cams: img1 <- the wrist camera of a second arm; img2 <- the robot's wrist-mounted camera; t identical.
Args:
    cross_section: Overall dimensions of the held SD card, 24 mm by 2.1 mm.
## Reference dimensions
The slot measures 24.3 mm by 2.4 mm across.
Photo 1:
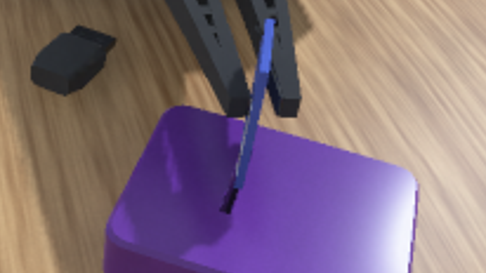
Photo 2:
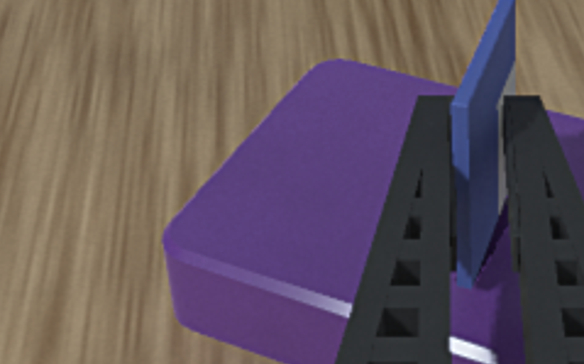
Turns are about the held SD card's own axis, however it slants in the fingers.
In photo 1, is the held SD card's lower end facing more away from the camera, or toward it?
away
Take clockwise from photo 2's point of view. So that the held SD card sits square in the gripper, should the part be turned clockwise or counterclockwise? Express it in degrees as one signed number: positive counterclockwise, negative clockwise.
16.9
